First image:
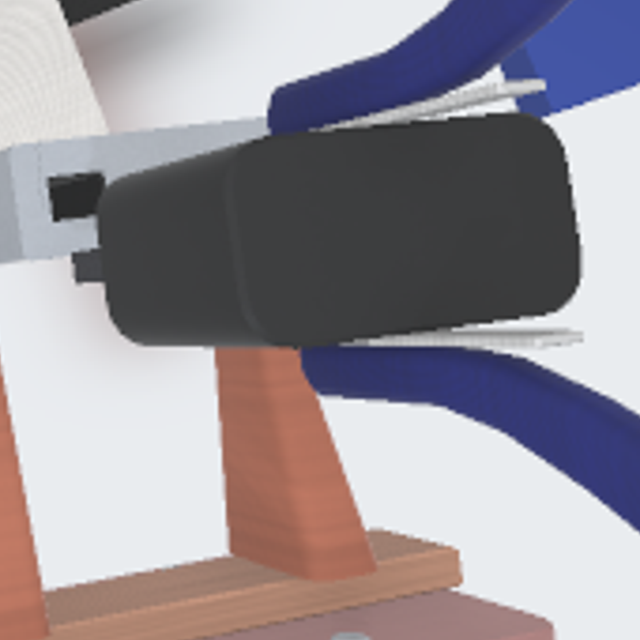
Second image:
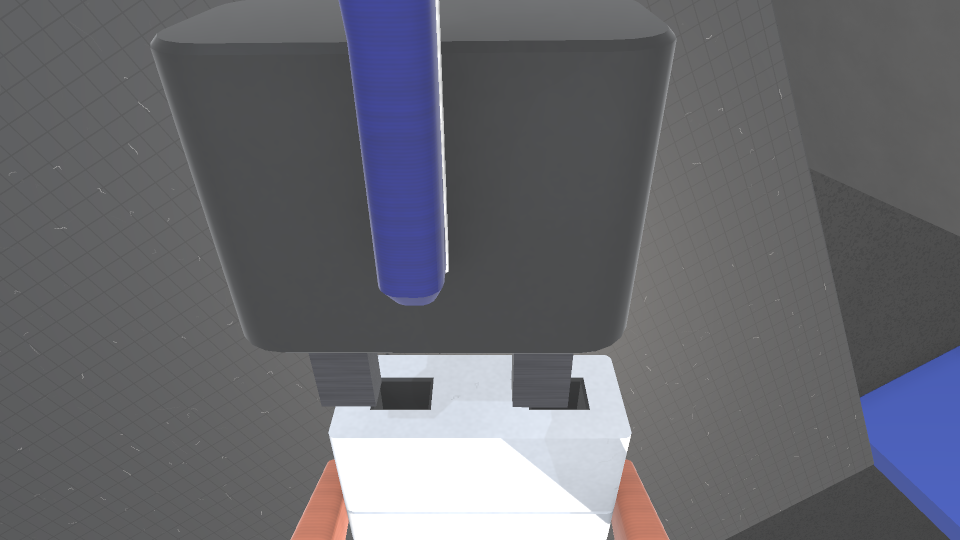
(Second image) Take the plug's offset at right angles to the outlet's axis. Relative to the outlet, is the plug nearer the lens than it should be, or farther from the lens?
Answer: Nearer

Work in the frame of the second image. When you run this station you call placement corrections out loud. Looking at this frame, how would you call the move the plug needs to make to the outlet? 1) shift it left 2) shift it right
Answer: 2

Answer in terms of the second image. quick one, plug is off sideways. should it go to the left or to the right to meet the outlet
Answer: to the right
